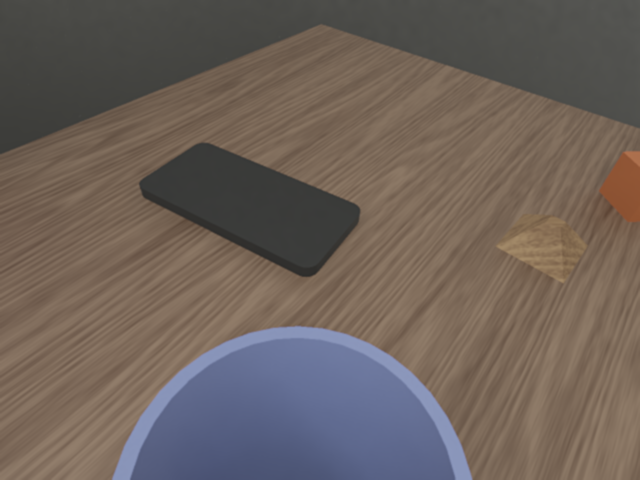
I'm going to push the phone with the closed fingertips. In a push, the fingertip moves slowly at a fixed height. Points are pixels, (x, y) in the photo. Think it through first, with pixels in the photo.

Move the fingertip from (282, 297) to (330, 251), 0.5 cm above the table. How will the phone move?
Center of mass: (248, 200)
Looking along the push, its line passes 7.7 cm right of the center of mass.
Pushing on the right turns it counterclockwise.
Answer: It slides, and turns counterclockwise by about 15° (seen from above).
